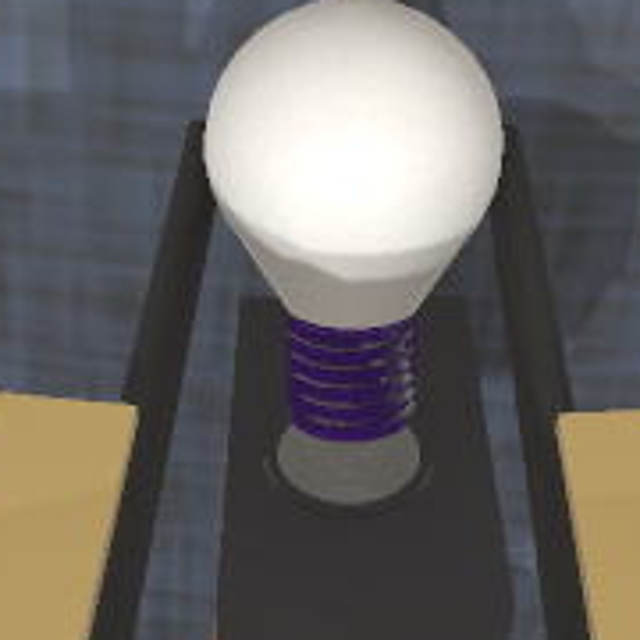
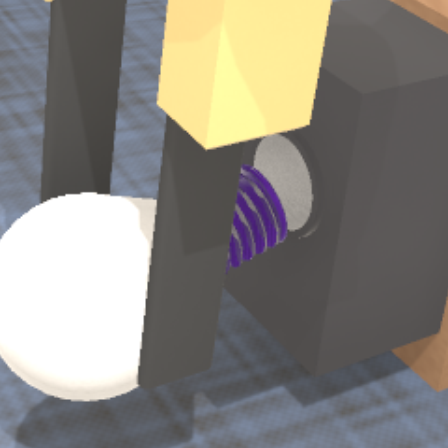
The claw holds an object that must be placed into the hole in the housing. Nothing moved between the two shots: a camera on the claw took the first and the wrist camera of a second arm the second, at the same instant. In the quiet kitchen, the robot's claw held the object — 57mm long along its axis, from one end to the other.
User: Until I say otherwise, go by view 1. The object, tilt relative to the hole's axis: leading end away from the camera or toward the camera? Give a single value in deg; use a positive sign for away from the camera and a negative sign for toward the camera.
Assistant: -15
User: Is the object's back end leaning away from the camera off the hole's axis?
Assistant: Yes
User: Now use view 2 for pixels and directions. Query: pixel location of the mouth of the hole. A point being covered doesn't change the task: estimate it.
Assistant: (282, 182)
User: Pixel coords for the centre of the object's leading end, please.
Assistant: (263, 202)
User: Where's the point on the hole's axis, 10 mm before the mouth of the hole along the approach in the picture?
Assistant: (238, 193)
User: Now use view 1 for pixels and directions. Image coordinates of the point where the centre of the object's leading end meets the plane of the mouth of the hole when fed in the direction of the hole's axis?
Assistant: (349, 434)
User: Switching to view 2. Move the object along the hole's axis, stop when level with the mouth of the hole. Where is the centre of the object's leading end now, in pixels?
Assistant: (279, 198)
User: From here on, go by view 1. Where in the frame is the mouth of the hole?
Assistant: (349, 452)
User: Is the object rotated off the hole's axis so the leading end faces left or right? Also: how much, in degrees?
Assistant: 1 degree right
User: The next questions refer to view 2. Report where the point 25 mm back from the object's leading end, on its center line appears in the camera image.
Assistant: (150, 261)
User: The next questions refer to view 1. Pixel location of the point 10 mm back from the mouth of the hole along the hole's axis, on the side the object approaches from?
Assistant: (350, 399)
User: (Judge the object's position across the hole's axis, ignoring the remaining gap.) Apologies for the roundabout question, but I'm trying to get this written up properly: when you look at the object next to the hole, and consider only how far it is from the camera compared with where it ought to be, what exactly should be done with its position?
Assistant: Move it closer to the camera
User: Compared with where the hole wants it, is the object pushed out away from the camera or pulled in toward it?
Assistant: Pushed out
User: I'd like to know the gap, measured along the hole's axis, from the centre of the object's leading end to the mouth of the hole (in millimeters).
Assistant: 4
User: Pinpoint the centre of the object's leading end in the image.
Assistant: (349, 414)
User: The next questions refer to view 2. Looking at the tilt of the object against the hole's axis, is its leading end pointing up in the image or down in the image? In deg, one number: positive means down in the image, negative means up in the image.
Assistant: -12
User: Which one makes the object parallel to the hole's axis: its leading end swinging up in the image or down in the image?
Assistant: Down
